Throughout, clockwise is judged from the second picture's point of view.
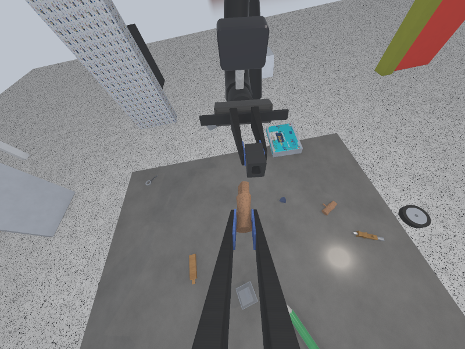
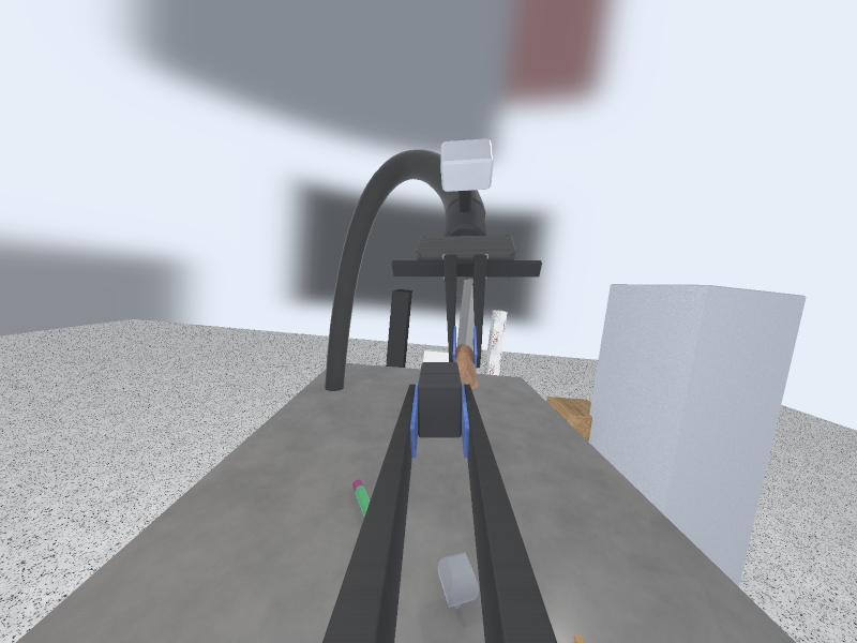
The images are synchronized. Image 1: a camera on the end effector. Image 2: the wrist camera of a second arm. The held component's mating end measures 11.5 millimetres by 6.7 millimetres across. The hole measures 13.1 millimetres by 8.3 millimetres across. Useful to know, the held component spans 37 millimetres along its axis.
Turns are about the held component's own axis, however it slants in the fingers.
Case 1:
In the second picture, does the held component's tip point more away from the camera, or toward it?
Toward

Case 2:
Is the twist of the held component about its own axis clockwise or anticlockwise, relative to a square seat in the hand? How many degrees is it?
22.7° anticlockwise

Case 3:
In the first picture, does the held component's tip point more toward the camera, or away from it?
Away
